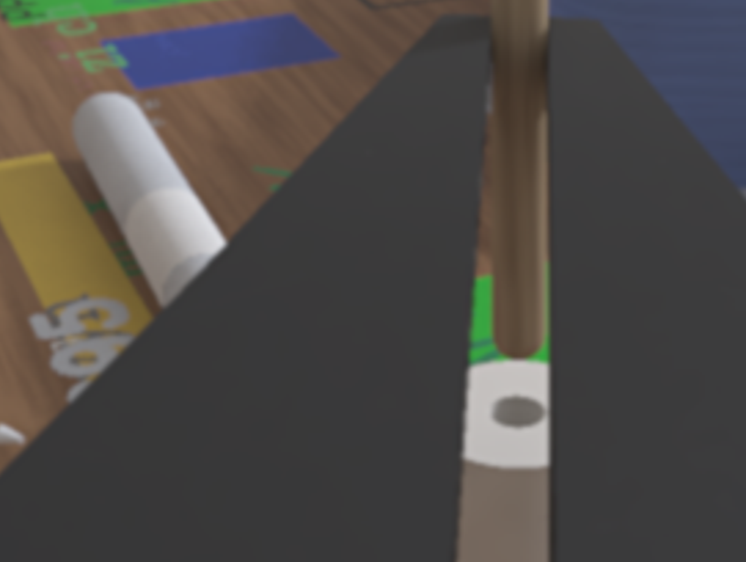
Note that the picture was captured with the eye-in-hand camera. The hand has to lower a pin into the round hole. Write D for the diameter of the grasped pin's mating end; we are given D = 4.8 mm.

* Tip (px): (518, 357)
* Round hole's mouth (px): (517, 411)
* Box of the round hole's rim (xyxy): [488, 395, 545, 427]
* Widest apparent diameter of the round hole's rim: 57 px
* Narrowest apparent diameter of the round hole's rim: 32 px
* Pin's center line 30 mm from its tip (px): (519, 33)
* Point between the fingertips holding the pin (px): (519, 36)
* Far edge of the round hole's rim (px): (517, 395)
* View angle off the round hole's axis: 56.4°
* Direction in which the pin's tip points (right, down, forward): [-0.01, 0.95, 0.31]
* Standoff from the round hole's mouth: 8 mm
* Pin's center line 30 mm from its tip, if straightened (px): (527, 44)
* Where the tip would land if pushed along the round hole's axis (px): (516, 436)
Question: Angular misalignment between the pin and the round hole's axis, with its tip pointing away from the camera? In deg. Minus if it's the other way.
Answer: -5.7
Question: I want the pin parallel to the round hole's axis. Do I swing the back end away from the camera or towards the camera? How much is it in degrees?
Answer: Towards, 5.7°
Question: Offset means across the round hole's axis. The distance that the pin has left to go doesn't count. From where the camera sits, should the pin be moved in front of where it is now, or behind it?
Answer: behind
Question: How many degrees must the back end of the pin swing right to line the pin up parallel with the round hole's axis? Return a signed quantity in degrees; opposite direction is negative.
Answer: 1.4
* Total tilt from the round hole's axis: 5.8°
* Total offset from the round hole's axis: 4 mm
